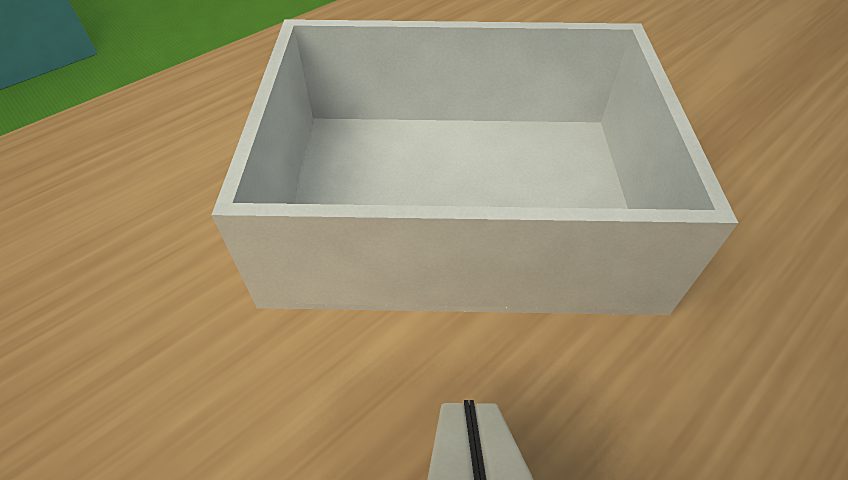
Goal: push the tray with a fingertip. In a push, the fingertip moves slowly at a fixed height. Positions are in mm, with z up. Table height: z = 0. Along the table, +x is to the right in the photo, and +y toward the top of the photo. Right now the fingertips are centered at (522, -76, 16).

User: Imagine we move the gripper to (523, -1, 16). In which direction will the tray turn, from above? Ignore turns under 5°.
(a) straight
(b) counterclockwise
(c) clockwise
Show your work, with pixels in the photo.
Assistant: The push goes from (467, 433) to (459, 194).
In the photo, it goes mostly up.
The center of mass is at (461, 169).
The push's line passes through the center of mass.
Pushing up, through the center of mass, slides it with almost no turn.
Answer: a

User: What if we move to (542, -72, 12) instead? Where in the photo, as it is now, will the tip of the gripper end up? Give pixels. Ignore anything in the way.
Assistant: (550, 420)

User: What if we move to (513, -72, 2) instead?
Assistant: (429, 436)

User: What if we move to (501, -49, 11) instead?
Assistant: (383, 337)
